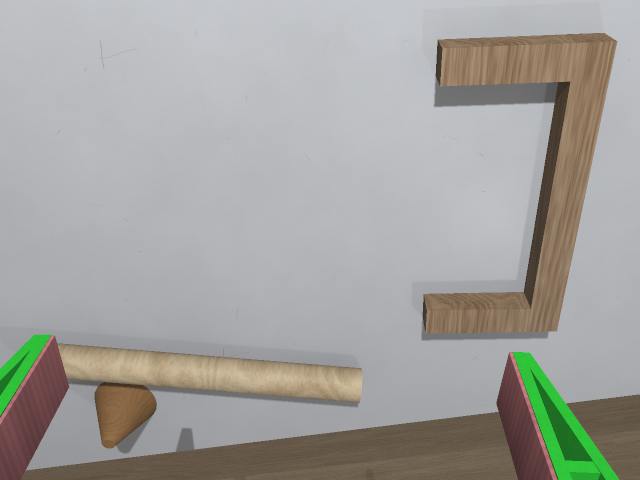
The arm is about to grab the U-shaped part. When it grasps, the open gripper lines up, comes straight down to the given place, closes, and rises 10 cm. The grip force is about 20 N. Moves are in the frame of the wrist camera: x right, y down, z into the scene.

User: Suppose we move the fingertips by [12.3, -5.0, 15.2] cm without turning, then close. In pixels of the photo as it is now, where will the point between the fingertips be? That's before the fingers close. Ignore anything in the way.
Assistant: [556, 198]

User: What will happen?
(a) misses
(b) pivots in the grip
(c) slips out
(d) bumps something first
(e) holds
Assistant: e

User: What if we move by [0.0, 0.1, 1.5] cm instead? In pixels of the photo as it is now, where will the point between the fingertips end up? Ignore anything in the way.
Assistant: [284, 362]

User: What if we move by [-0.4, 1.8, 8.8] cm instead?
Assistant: [286, 366]

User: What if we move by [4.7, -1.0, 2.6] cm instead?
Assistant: [460, 310]
